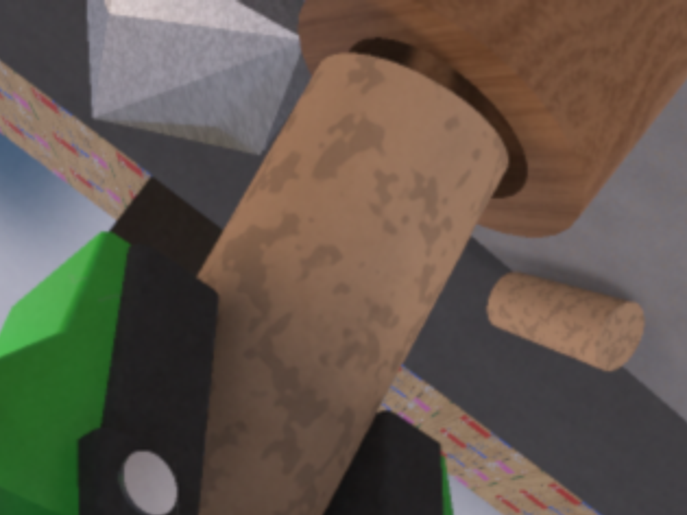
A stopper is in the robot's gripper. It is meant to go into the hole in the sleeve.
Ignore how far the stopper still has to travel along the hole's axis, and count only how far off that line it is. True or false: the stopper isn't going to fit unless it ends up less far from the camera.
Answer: False

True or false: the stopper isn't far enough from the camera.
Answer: True

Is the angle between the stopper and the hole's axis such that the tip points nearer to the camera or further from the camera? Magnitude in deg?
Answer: 2° nearer

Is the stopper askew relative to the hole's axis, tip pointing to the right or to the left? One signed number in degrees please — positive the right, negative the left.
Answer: -9

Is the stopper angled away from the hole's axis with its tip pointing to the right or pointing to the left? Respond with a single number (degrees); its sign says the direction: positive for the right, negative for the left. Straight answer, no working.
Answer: -9

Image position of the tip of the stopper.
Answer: (410, 120)

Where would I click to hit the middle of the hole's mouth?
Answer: (434, 122)

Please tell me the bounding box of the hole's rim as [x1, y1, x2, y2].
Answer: [346, 37, 527, 198]

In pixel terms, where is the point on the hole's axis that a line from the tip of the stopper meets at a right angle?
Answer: (414, 147)

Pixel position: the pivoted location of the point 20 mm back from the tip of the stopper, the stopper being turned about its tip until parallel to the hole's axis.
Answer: (273, 298)

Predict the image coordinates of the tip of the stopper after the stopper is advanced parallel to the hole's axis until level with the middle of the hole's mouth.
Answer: (430, 94)
